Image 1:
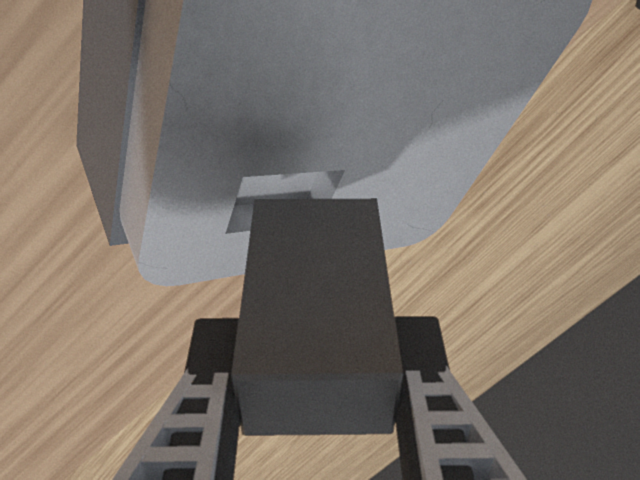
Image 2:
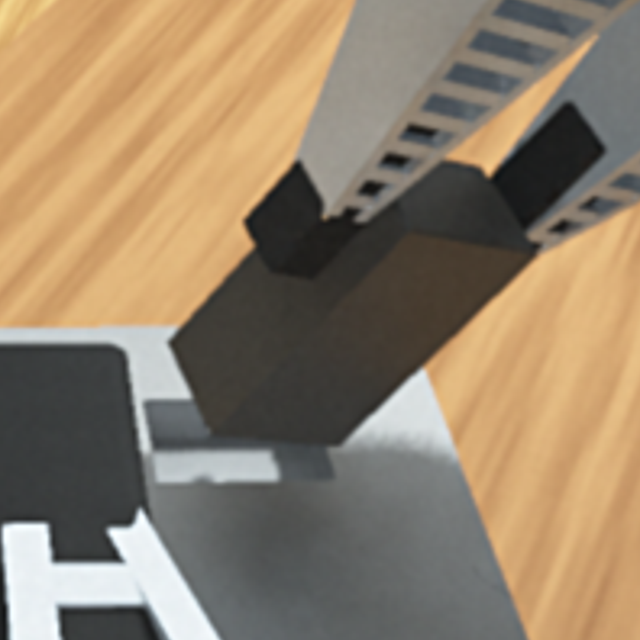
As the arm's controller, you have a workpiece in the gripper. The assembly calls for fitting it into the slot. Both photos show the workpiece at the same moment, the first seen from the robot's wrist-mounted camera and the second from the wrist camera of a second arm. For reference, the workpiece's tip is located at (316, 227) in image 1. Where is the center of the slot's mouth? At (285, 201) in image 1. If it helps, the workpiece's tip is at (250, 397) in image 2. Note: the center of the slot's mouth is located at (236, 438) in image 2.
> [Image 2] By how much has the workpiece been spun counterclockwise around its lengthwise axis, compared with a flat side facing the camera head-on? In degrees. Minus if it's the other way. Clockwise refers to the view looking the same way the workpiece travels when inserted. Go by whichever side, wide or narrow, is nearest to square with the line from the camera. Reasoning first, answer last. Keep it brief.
Across its leading end, its midline runs from (229, 356) to (271, 440)
Square to the camera, that would run from (212, 360) to (289, 435)
So it's rolled about 34° clockwise
=> -34
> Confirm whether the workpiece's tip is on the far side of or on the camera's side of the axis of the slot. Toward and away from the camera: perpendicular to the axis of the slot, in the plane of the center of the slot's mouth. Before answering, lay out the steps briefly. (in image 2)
Image 2: leading end at (250, 397), slot at (236, 438)
Image 1: leading end at (316, 227), slot at (285, 201)
Let g be the gap along the axis, d the offset away from image 2's camera, and s the offset to the right in image 2
s ≈ 1.0 mm
In image 2 it looks 5.7 mm out along the axis: 0.73 g + 0.69 d = 5.7
In image 1 it looks 2.6 mm across the axis (right is positive): -0.8 d - 0.59 s = 2.6
Solving: g = 11.6 mm, d = -4.0 mm
=> Camera's side
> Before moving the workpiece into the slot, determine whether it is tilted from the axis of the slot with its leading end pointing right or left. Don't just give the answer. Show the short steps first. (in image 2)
Leading end at (250, 397)
30 mm back along its center line: (391, 253)
If it were straight, that would be at (277, 220)
The difference has a component of 118.3 px right
At about 8.25 px/mm, that's 118.3 / 8.25 = 14.3 mm
Its back end leans asin(14.3 / 30) = 28° that way, so its leading end points left
=> Left
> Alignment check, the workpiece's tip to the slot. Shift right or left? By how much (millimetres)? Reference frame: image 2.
Left, 1.0 mm
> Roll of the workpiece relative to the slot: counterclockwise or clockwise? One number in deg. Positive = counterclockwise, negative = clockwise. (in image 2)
18
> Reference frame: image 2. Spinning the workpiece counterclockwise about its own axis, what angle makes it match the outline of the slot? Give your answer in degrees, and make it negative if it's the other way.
-18
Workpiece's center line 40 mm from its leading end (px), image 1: (317, 402)
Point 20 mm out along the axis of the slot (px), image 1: (327, 272)
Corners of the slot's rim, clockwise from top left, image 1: (242, 177), (345, 169), (320, 221), (225, 234)
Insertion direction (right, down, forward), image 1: [-0.44, -0.73, 0.52]
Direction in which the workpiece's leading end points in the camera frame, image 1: [-0.01, -0.65, 0.76]
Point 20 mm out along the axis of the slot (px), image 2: (252, 329)
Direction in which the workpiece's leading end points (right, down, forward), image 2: [-0.48, 0.69, 0.54]
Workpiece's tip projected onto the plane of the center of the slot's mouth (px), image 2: (240, 460)
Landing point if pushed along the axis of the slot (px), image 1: (291, 187)
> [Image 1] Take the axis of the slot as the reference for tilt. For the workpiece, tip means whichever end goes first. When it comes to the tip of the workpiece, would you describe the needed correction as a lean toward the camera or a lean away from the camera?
Toward
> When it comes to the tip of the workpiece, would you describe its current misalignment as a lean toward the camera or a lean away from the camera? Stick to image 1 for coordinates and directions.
Away
